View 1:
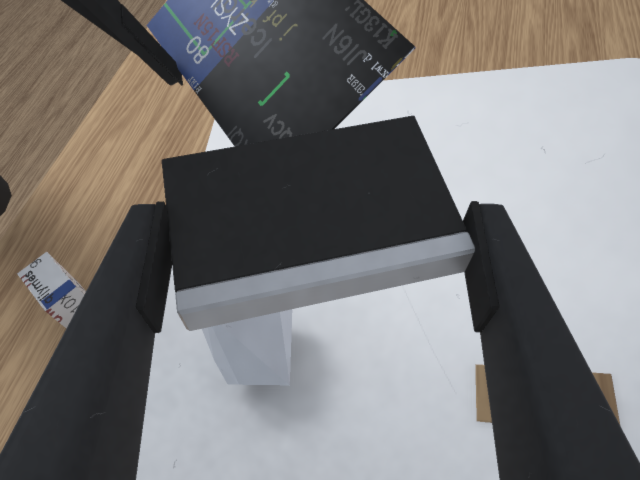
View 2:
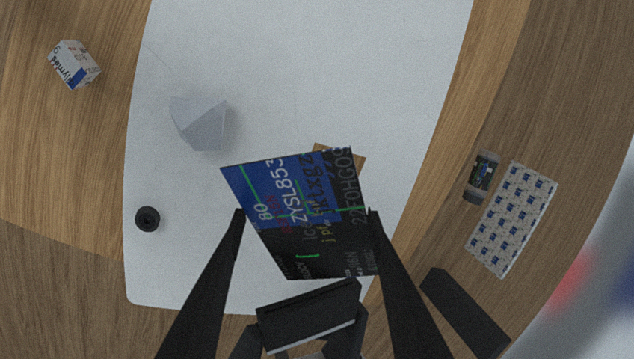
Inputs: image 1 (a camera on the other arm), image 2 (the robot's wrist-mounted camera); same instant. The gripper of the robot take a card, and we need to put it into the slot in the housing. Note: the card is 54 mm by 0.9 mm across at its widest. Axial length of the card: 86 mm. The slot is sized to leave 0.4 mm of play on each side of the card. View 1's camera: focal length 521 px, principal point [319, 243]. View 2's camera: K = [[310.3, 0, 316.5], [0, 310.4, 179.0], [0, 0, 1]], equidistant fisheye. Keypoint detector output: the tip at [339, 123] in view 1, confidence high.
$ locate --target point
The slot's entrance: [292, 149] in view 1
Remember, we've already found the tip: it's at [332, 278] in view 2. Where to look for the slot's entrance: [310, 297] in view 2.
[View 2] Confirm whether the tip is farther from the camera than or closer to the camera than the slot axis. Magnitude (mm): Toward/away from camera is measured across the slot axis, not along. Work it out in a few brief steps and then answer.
View 2: tip at [332, 278], slot at [310, 297]
View 1: tip at [339, 123], slot at [292, 149]
Let g be the gap along the axis, d the offset away from view 2's camera, and s the offset to the right in view 2
s ≈ 11.3 mm
In view 2 it looks 11.5 mm out along the axis: 0.61 g + 0.79 d - 0.04 s = 11.5
In view 1 it looks 3.1 mm out along the axis: 0.75 g - 0.62 d + 0.24 s = 3.1
Solving: g = 7.9 mm, d = 9.0 mm
=> farther, 9.0 mm
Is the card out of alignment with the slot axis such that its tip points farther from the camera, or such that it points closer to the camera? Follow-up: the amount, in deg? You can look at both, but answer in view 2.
farther, 10°
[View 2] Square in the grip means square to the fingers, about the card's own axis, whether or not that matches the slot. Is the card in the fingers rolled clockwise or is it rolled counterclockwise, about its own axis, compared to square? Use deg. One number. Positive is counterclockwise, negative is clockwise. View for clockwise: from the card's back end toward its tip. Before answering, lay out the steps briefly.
Across its tip, its midline runs from [289, 280] to [377, 274]
Square in the fingers, that would run from [289, 284] to [377, 270]
So it's rolled about 7° clockwise
=> -7
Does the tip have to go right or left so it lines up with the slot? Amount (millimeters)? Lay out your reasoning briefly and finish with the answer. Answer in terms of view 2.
Tip at [332, 278], slot at [310, 297]
Gap along the axis ≈ 7.9 mm
Pushed straight in, it lands at [331, 287]
Its miss has a component of 19.8 px right
Scale that way ≈ 1.75 px/mm
Offset = 19.8 / 1.75 = 11.3 mm
=> left, 11.3 mm
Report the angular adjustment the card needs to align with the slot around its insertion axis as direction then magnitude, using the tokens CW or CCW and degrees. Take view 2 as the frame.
CCW 33
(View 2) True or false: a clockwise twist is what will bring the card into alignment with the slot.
False
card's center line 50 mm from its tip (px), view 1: [249, 22]
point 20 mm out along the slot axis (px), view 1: [277, 94]
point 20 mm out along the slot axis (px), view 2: [311, 274]
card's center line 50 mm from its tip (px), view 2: [306, 220]
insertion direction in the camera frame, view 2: [-0.03, 0.86, 0.51]
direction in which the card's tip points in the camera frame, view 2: [0.26, 0.74, 0.61]
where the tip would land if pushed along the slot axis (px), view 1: [346, 145]
